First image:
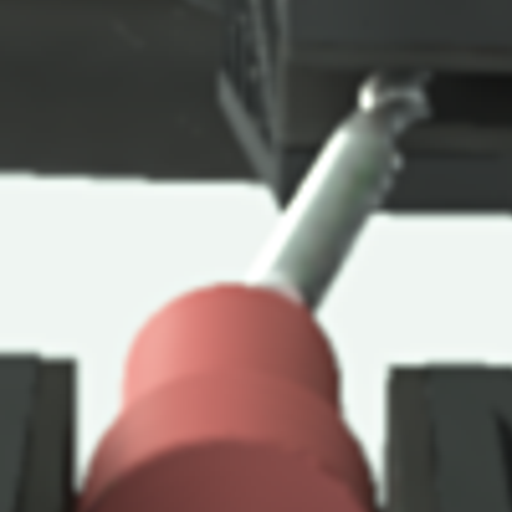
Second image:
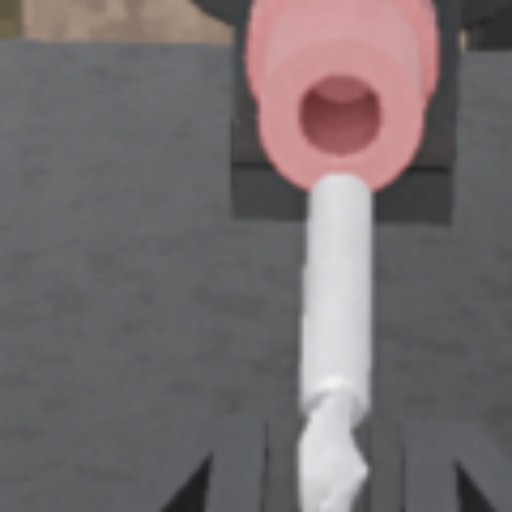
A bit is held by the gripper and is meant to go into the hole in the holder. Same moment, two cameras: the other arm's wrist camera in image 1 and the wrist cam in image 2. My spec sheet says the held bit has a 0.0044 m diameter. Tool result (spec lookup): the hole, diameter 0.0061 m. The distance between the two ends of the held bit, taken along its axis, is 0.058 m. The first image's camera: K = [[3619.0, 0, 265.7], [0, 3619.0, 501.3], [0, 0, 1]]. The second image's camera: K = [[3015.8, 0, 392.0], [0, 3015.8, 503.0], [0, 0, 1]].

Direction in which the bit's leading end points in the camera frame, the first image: [-0.21, 0.40, -0.89]
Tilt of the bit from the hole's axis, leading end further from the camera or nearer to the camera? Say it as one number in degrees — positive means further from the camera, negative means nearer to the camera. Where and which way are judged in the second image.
-12
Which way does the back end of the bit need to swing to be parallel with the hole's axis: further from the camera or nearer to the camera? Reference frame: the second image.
Nearer
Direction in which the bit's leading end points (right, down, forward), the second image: [0.00, -0.59, 0.81]
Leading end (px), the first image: [275, 310]
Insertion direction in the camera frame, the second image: [-0.01, -0.41, 0.91]
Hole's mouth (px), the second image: [340, 118]
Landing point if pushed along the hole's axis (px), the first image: [276, 389]
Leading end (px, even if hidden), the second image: [340, 198]
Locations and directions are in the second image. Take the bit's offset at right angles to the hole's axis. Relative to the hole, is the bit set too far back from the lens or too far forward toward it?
Too far back from the lens, 2.3 mm.
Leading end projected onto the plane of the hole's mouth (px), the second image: [341, 149]
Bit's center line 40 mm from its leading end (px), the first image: [400, 97]
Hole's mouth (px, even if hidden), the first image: [232, 385]
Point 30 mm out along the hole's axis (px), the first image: [236, 197]
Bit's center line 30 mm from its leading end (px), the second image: [333, 445]
